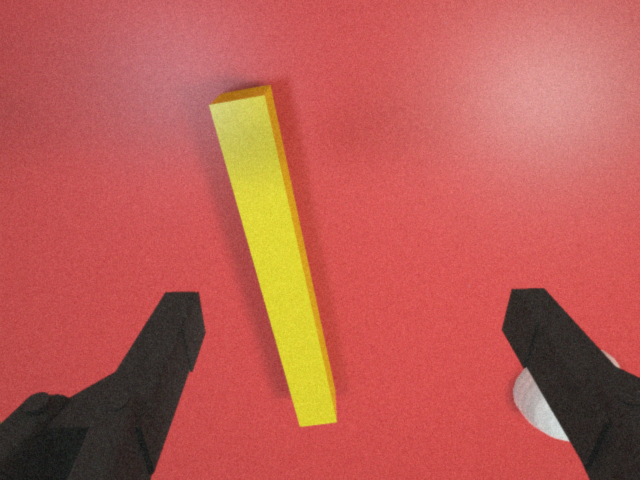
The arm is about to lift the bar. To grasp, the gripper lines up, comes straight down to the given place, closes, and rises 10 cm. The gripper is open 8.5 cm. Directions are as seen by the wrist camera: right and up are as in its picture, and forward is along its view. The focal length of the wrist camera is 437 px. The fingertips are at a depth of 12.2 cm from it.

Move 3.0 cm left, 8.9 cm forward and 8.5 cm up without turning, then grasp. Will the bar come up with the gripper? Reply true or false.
true

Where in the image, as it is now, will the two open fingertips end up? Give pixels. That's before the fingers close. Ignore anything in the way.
(190, 105) and (366, 103)

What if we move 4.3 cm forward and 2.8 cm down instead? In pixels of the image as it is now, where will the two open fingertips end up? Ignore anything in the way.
(232, 366) and (456, 364)

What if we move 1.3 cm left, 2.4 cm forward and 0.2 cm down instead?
(183, 307) and (437, 305)
